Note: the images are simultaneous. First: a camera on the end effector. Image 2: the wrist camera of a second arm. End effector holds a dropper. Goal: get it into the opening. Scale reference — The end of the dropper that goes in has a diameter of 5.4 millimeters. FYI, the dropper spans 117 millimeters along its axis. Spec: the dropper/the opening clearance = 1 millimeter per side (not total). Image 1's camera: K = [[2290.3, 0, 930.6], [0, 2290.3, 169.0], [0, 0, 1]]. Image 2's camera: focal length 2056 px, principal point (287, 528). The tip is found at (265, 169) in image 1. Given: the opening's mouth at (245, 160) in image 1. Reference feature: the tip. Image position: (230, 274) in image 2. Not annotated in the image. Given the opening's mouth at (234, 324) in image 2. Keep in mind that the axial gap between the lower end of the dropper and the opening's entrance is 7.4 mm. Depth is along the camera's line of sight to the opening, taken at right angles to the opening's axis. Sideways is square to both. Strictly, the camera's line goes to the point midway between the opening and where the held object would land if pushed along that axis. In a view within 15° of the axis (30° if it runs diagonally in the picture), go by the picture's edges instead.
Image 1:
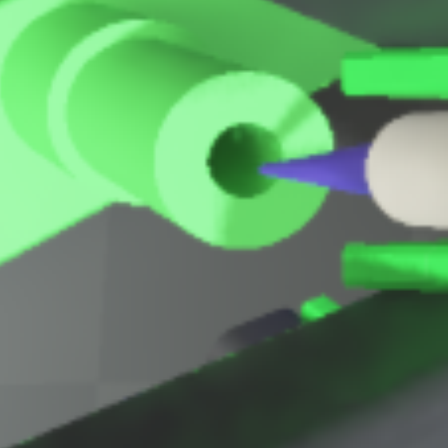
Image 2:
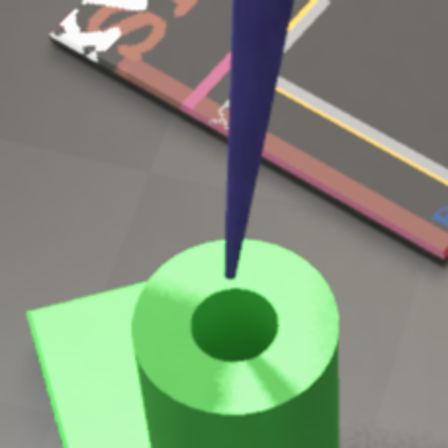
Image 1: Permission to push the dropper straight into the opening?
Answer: No. Tilt the dropper's tail end 6.1° down in the image and 3.1° farther from the camera, pivoting on its tip. Then push it straight in.
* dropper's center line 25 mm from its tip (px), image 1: (339, 169)
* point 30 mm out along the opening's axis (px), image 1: (330, 200)
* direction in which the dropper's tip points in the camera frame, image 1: [-0.50, 0.00, 0.87]
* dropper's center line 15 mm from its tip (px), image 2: (243, 161)
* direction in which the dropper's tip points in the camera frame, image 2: [-0.09, 0.44, 0.89]
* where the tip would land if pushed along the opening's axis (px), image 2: (234, 325)
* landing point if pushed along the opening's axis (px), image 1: (246, 160)
